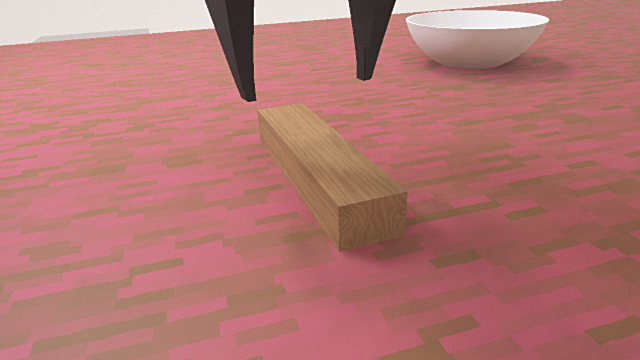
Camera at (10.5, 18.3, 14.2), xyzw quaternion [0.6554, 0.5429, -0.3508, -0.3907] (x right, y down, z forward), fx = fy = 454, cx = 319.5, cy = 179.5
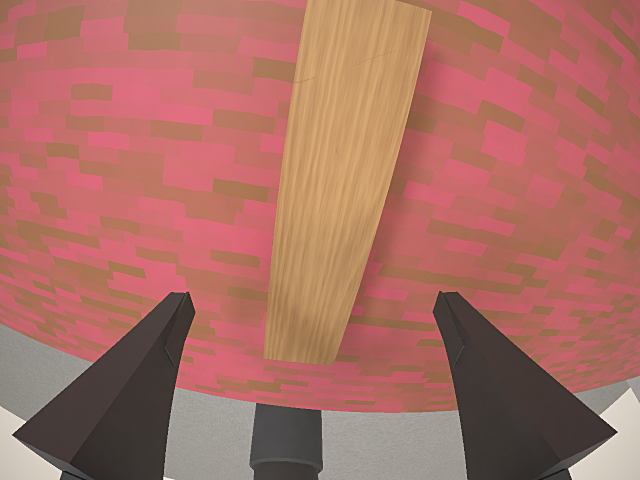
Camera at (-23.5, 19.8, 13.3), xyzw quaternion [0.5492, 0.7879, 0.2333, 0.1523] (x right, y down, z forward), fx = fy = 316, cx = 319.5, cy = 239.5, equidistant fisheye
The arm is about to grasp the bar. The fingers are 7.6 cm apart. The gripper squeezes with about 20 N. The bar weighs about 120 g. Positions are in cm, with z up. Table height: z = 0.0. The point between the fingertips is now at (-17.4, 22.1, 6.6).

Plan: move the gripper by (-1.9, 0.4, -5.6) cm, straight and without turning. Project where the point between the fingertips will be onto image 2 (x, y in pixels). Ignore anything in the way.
(337, 182)

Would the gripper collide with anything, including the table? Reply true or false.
false
